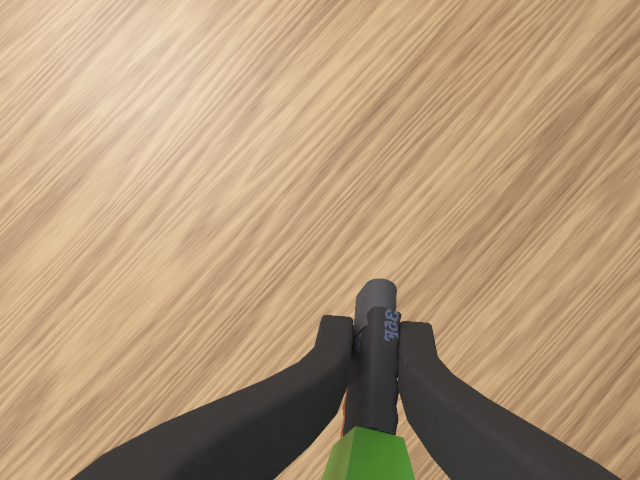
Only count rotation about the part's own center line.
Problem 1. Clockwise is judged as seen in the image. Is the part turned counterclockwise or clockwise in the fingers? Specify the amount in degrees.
clockwise, 21°
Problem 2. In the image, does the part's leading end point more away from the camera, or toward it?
away
